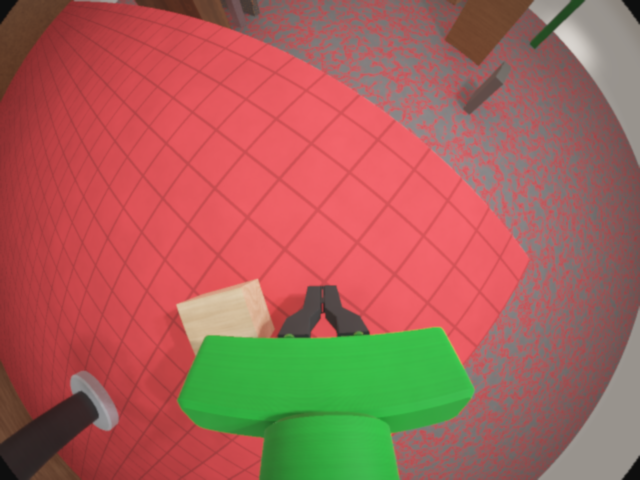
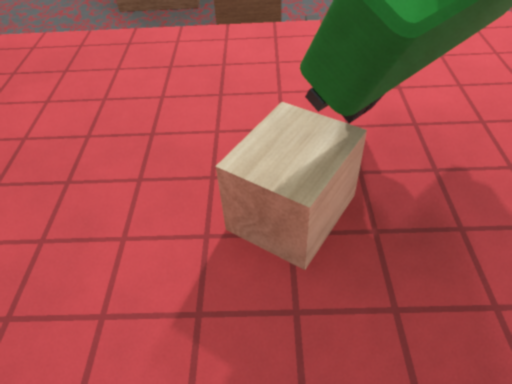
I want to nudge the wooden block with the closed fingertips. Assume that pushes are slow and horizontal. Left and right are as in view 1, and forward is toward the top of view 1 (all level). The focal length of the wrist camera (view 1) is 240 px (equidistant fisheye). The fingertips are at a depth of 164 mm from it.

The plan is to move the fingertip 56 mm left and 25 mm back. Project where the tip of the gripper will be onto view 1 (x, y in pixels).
[245, 322]

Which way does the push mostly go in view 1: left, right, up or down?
left

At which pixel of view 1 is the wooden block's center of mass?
[227, 318]

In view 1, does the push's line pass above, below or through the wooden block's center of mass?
Below it

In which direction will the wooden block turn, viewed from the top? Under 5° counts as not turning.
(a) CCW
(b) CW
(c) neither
b
